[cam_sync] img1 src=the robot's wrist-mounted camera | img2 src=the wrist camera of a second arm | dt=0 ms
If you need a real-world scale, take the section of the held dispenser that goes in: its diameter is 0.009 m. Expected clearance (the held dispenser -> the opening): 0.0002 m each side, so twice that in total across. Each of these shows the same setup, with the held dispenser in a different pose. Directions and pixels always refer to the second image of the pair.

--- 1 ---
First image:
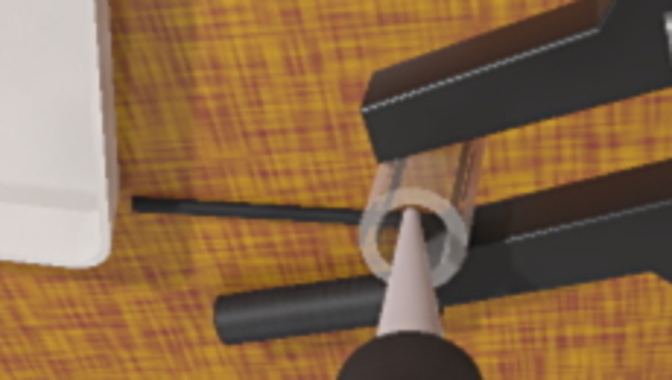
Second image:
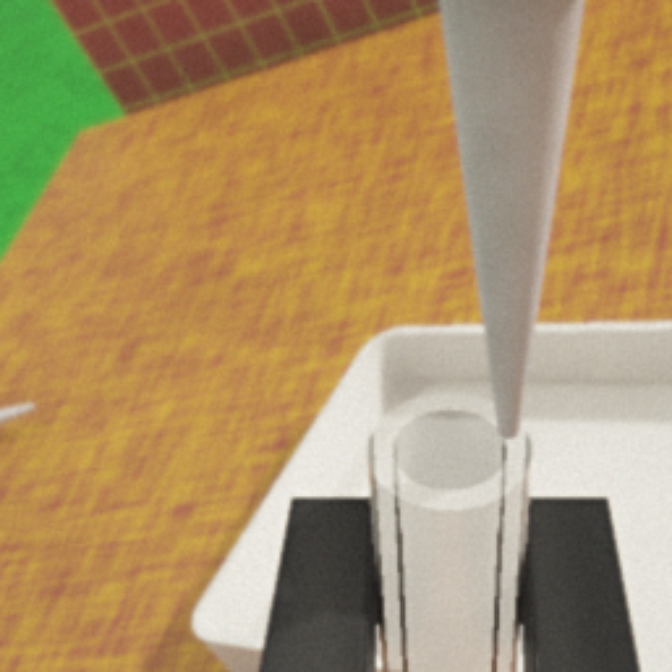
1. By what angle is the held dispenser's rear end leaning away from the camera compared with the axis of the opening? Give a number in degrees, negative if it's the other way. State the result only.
-5.9

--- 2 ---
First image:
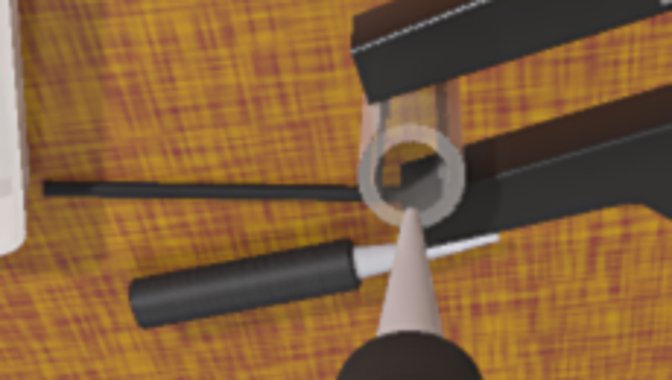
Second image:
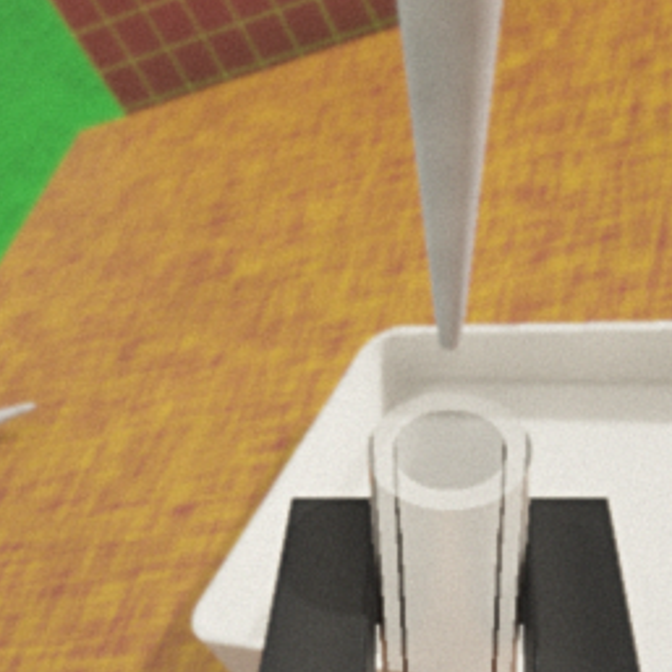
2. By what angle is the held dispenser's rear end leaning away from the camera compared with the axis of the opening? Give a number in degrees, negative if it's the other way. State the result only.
0.0

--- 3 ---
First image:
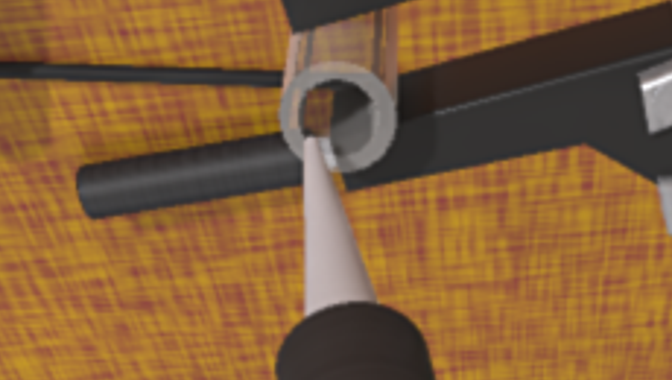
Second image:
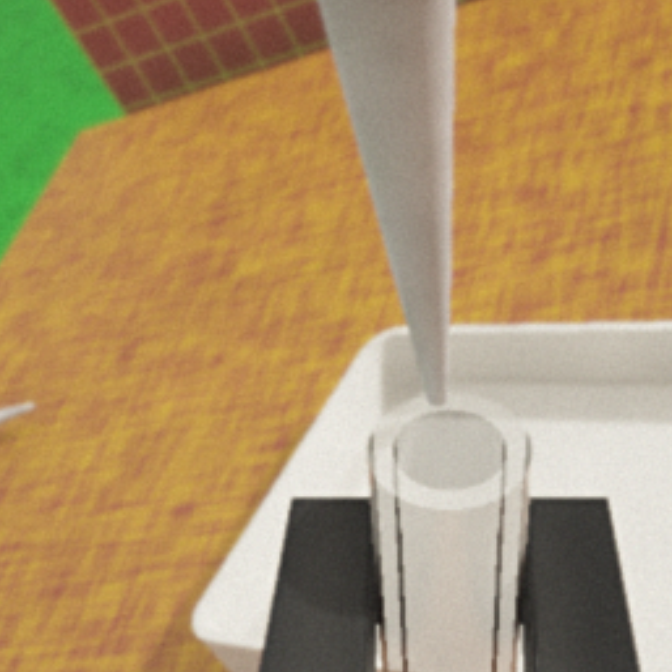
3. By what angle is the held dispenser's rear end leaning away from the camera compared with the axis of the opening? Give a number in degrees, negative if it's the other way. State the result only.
-7.3

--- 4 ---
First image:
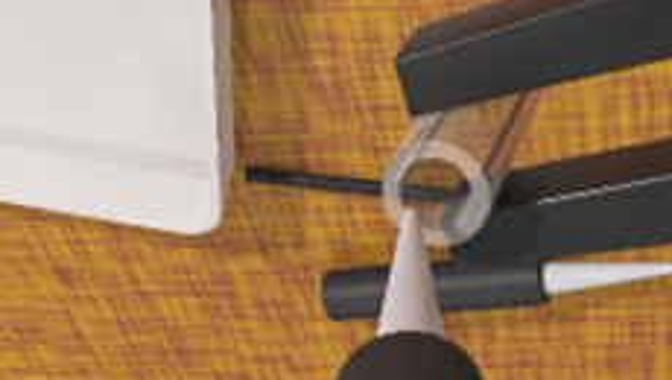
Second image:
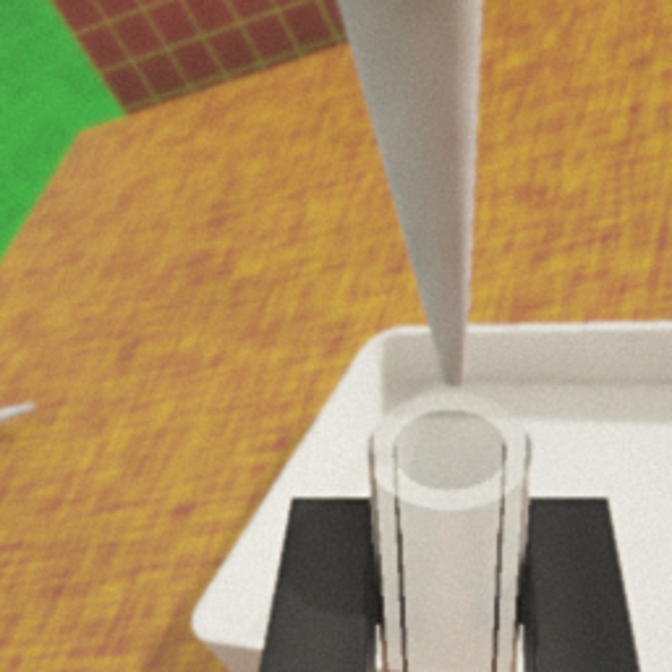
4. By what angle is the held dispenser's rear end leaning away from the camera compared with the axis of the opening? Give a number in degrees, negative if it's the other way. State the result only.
-12.8
